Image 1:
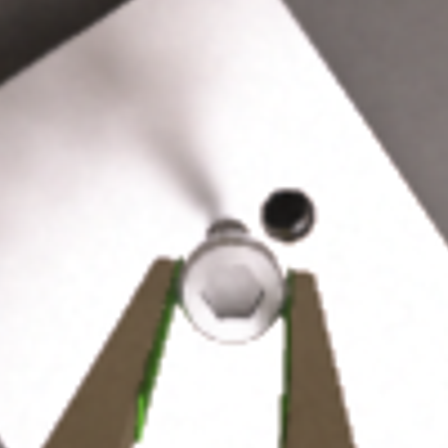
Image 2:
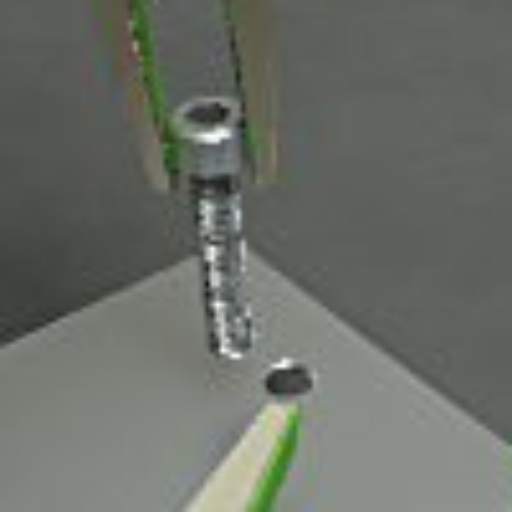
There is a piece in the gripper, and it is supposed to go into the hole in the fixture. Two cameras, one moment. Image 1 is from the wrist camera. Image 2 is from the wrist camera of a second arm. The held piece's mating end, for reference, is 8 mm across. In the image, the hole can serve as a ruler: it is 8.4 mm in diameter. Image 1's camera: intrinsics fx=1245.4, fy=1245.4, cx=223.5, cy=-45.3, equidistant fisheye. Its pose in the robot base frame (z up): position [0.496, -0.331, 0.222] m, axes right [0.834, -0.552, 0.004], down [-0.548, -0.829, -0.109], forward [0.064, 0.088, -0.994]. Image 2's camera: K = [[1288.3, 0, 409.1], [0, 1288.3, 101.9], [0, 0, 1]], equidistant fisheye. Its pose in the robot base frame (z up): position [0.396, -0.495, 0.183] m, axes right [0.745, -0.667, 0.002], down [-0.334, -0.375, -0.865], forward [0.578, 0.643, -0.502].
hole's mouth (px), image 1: [287, 215]
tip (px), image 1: [229, 243]
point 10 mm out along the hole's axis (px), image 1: [291, 222]
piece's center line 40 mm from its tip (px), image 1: [232, 285]
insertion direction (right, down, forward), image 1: [0.00, 0.11, 0.99]
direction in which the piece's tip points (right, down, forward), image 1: [0.00, 0.11, 0.99]
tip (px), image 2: [231, 345]
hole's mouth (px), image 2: [287, 379]
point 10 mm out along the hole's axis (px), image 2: [284, 337]
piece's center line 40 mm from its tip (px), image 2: [211, 147]
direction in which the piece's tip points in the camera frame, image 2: [0.00, 0.86, 0.50]
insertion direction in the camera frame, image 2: [0.00, 0.86, 0.50]
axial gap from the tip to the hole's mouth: 12 mm
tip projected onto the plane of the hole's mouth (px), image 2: [236, 394]
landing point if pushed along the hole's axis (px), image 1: [228, 234]
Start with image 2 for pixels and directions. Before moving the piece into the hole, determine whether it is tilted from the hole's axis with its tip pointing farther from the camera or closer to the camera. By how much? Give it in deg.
0 degrees
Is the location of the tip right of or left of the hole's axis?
left
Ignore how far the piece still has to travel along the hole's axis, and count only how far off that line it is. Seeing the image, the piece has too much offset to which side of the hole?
The left
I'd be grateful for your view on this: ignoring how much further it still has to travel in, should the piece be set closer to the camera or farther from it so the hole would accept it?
farther
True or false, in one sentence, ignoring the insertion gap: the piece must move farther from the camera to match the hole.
True, it must move farther from the camera.
